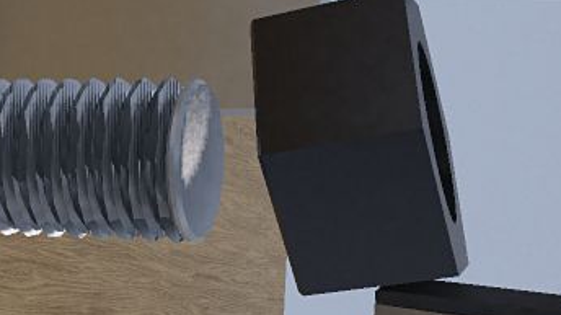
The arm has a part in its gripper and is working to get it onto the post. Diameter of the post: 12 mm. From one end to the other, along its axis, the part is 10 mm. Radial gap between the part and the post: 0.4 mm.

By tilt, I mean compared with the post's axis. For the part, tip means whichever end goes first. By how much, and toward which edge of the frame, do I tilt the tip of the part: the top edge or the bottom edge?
11° toward the top edge
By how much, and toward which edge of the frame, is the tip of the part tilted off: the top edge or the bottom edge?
11° toward the bottom edge
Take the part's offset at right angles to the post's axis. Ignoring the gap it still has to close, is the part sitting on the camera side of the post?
No
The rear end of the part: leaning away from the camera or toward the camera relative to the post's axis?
away
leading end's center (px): (288, 157)
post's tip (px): (203, 160)
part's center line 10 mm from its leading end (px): (434, 132)
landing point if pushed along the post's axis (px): (224, 156)
